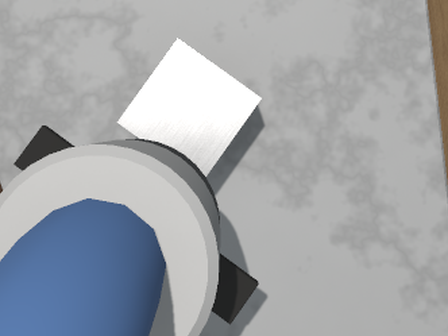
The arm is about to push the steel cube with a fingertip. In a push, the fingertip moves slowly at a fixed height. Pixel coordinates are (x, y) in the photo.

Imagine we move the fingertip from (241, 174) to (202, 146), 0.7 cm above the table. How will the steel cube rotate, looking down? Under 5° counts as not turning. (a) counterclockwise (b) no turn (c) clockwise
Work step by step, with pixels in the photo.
In the photo, it goes mostly left.
The center of mass is at (192, 111).
The push's line passes below the center of mass.
Pushing left, below the center of mass, turns it clockwise.
Answer: c
